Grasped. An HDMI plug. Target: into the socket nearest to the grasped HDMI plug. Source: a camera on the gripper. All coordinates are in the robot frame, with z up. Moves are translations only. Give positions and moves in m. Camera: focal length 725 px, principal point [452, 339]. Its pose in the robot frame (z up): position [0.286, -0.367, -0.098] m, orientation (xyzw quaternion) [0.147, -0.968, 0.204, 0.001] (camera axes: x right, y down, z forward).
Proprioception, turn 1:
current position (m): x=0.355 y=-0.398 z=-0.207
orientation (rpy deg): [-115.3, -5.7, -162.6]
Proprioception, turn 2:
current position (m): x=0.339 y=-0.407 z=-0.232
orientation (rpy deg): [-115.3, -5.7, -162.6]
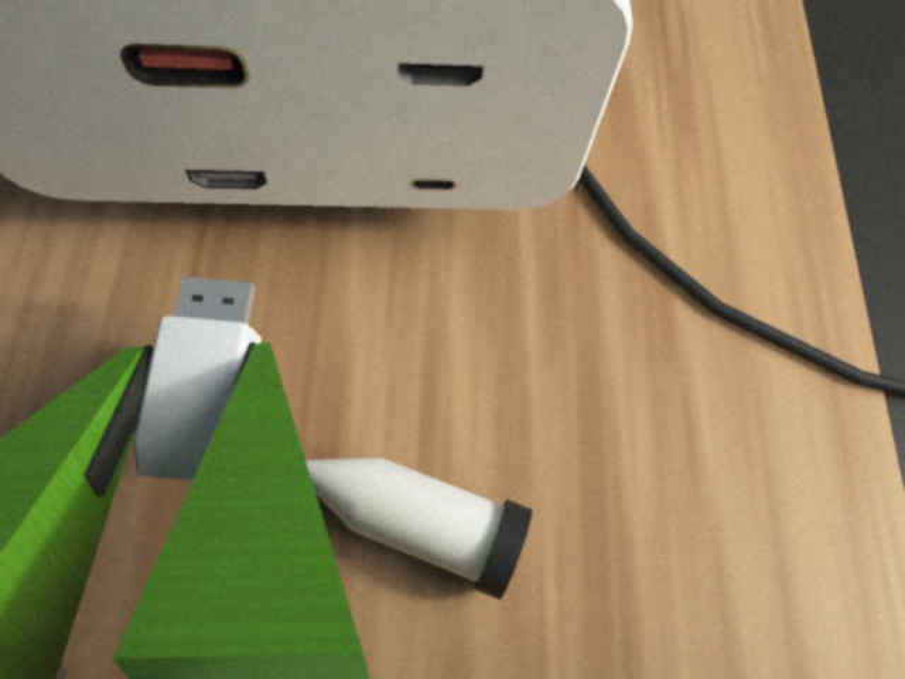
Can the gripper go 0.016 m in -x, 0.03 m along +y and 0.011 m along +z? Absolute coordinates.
x=0.323 y=-0.377 z=-0.221
